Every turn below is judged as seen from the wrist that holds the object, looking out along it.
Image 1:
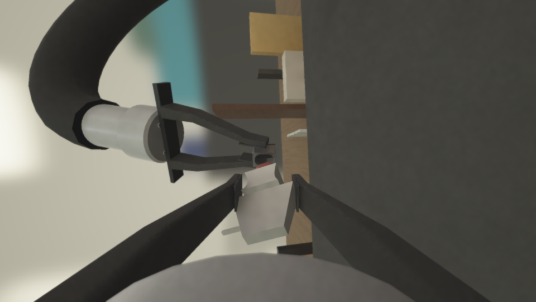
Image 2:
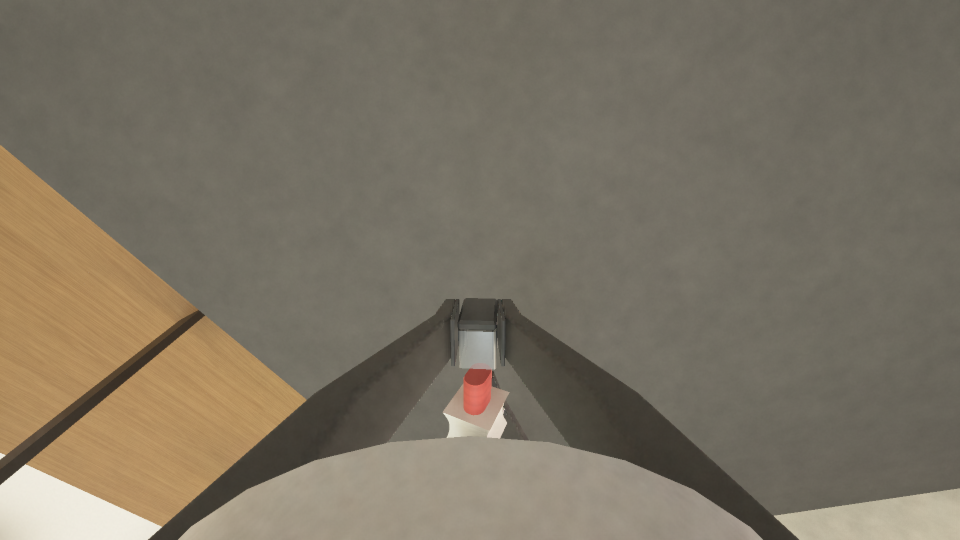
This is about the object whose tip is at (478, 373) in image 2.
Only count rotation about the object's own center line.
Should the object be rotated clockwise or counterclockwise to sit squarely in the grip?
clockwise
